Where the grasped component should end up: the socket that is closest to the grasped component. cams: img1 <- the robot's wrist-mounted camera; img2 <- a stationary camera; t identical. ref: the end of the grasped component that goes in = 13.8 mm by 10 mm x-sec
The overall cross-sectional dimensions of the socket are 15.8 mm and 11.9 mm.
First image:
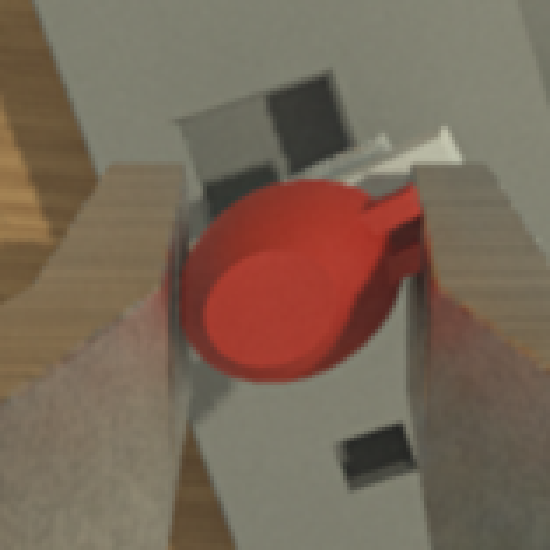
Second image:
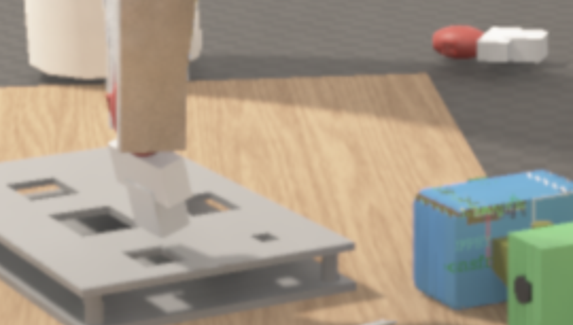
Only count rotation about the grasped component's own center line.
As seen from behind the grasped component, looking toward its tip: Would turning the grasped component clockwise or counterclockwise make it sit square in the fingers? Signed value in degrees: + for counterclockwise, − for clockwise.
-26

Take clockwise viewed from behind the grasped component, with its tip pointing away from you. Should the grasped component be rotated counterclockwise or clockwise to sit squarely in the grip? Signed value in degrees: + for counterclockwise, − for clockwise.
-26

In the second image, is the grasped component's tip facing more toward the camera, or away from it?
away

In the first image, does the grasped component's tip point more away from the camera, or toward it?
away

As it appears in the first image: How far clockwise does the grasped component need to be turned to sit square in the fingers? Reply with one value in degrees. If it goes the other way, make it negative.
26

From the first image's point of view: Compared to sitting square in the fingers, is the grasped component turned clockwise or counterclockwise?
counterclockwise
